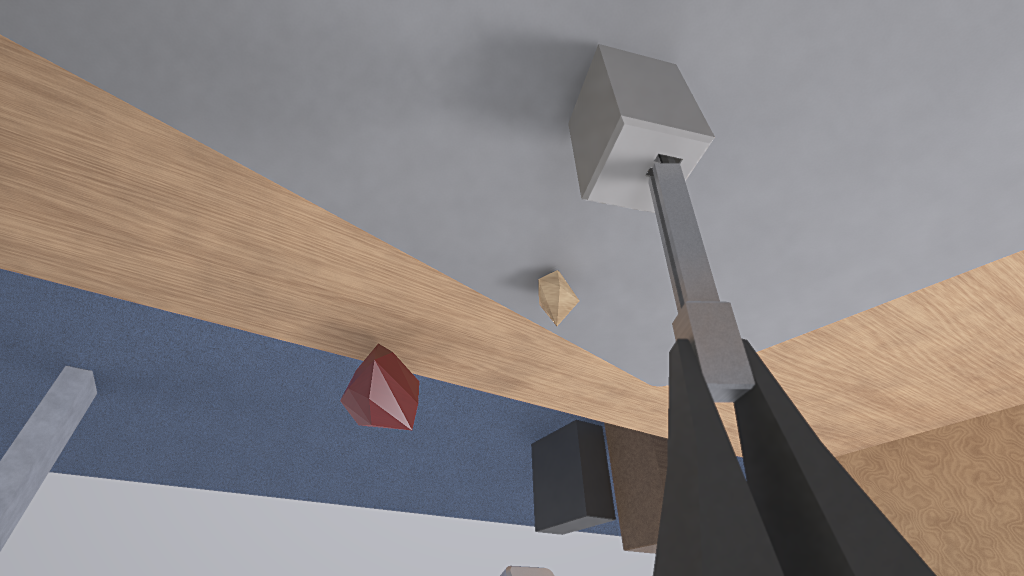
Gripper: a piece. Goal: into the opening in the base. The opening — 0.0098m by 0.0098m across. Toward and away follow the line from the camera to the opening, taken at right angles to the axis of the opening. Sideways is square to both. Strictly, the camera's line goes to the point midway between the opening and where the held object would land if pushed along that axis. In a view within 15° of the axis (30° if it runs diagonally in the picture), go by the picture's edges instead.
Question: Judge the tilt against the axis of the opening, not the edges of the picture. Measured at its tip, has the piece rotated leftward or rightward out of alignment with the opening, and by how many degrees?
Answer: Rightward, 4.0°

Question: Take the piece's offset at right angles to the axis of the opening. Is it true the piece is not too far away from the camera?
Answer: No

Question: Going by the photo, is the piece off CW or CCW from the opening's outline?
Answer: It's off 13.9° CCW.

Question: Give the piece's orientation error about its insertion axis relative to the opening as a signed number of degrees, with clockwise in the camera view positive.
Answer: -13.9°

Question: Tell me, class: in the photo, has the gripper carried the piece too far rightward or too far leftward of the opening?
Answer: It has carried it too far leftward.

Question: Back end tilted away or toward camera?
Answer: away
